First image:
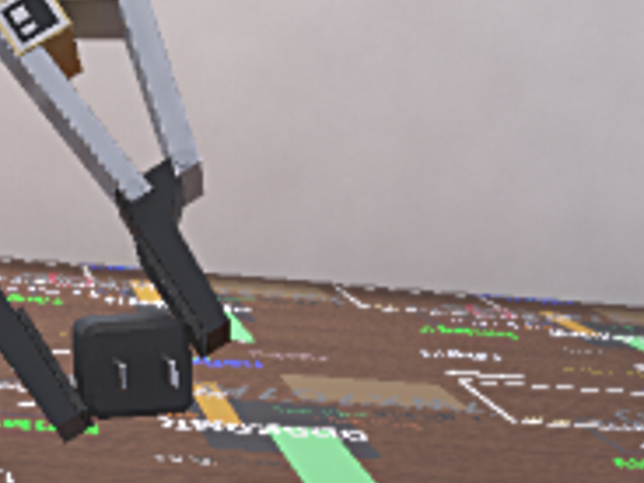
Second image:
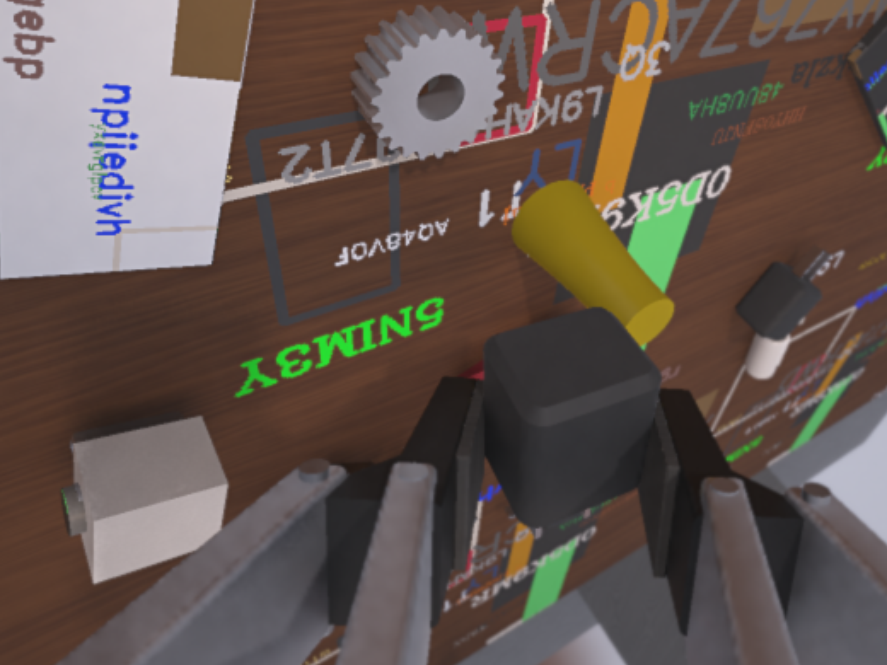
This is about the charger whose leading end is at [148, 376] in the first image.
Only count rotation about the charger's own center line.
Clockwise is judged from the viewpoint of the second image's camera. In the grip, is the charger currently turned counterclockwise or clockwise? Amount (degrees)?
counterclockwise, 28°
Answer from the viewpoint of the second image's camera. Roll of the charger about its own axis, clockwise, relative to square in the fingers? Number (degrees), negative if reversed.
-28
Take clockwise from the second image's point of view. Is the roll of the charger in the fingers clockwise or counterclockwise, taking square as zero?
counterclockwise
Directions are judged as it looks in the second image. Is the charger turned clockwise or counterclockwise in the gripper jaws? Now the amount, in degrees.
counterclockwise, 28°
